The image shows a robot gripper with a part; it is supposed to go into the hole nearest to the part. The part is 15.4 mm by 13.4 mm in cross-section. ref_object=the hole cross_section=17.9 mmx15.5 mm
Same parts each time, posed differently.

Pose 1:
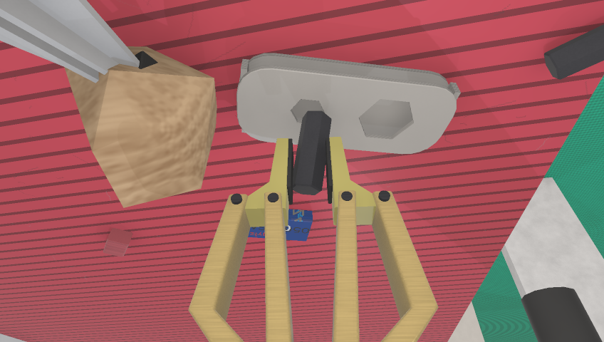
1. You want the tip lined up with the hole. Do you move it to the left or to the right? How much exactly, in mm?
Left, 4.8 mm

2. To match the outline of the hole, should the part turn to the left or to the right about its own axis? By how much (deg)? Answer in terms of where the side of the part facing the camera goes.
Right, 17 degrees

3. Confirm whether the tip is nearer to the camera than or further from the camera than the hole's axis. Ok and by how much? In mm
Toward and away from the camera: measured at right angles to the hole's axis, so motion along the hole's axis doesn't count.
Further, 1.3 mm
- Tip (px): (317, 117)
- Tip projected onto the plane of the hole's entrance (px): (317, 114)
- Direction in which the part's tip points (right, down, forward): [0.15, -0.91, 0.38]

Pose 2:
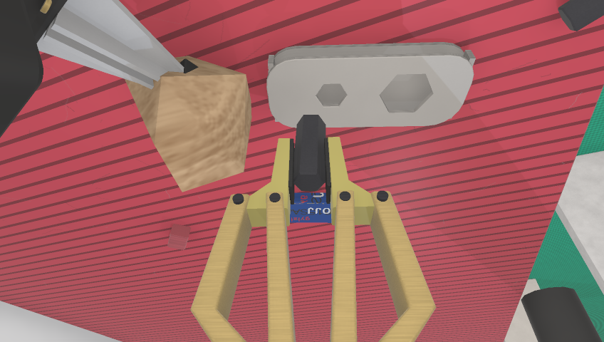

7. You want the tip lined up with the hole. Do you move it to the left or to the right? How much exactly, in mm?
Right, 11.7 mm

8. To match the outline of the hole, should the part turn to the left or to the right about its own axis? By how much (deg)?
0 degrees

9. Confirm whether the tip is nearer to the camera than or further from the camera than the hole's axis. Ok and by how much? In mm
Further, 0.8 mm
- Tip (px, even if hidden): (311, 123)
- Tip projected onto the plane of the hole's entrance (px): (311, 98)
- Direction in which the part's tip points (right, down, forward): [0.05, -0.76, 0.65]

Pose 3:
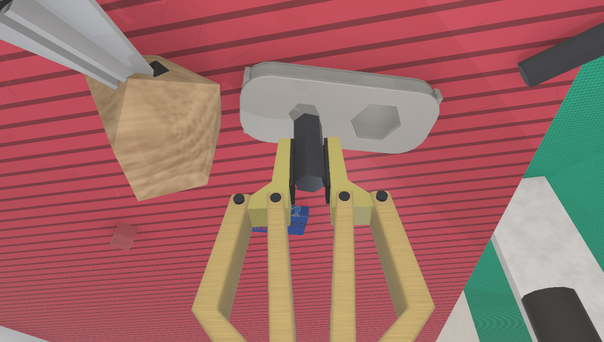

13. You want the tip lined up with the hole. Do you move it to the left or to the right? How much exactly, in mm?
Left, 1.9 mm

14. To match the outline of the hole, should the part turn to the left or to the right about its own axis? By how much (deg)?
Left, 8 degrees

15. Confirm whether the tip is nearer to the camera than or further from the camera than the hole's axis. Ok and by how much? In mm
Nearer, 5.9 mm
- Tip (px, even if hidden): (307, 122)
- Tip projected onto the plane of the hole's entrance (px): (307, 107)
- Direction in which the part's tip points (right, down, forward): [-0.02, -0.78, 0.63]

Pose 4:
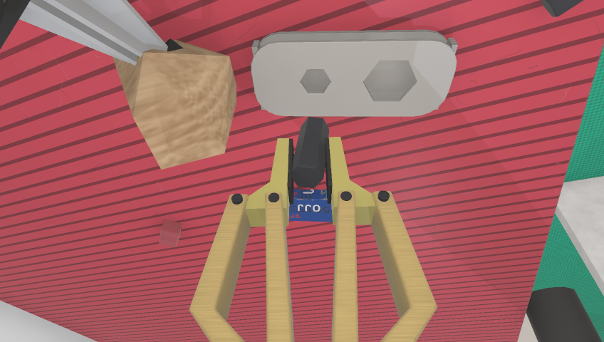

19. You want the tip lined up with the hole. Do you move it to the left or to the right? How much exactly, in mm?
Left, 1.0 mm

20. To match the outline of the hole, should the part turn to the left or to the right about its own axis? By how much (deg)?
Left, 4 degrees

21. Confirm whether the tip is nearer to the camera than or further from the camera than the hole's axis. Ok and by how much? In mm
Further, 10.0 mm
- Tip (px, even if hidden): (315, 127)
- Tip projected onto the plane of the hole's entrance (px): (316, 97)
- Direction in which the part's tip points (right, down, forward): [0.13, -0.66, 0.74]
